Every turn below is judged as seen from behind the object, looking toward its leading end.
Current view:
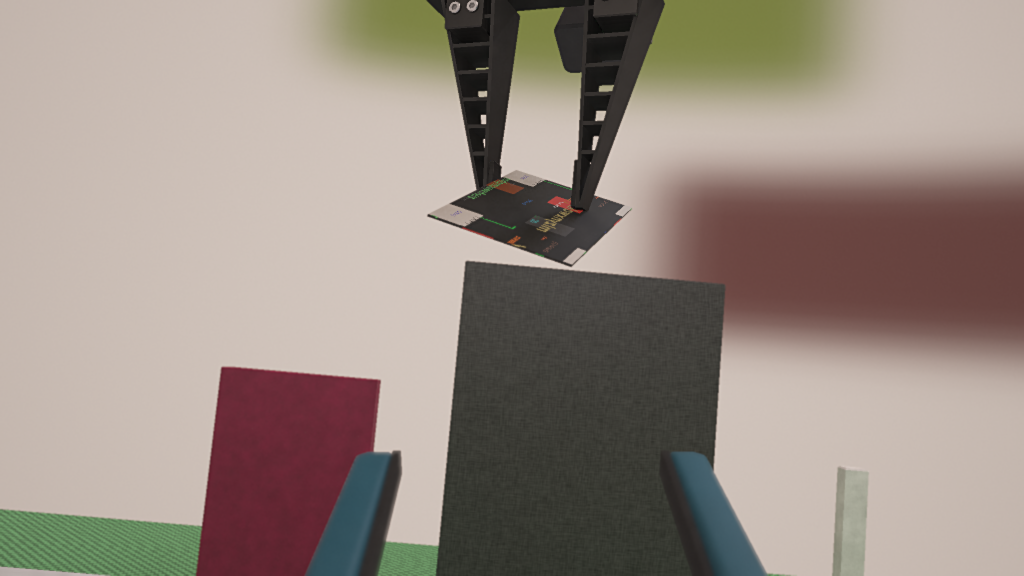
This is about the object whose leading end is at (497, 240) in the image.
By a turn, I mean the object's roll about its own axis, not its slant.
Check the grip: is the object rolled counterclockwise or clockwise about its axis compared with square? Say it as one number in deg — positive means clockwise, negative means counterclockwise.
-18
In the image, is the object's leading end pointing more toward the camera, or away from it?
toward
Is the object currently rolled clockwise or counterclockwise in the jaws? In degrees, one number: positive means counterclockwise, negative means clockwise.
+18
